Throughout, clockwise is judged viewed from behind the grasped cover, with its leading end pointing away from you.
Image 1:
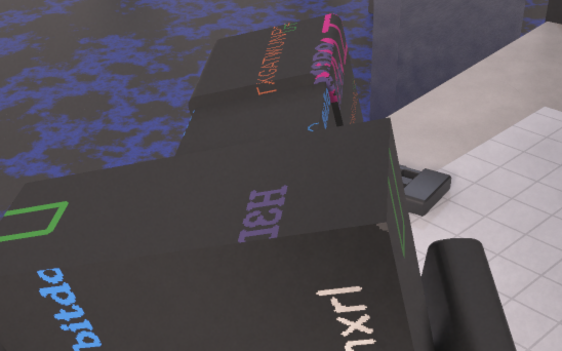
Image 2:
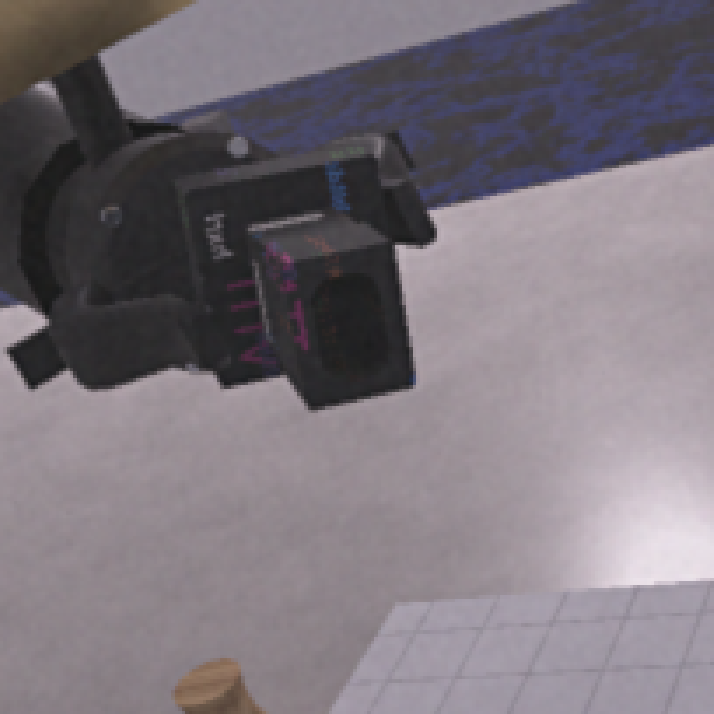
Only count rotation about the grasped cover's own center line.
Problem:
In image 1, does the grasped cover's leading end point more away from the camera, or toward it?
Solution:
away
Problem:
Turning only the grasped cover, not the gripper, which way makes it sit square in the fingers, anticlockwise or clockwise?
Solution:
clockwise
